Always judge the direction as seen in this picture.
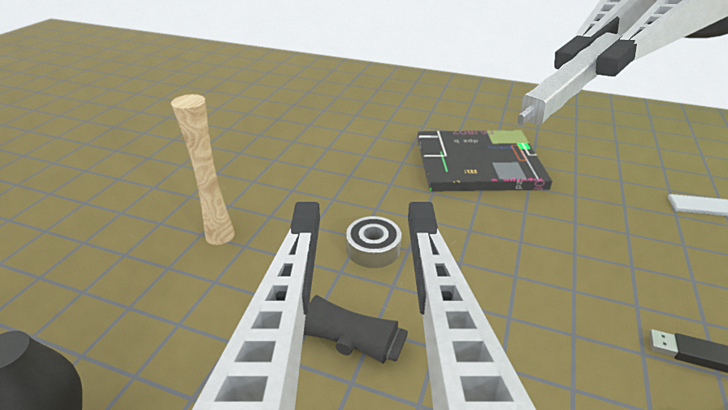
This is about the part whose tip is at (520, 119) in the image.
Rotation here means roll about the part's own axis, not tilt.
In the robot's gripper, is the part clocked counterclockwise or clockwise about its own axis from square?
clockwise
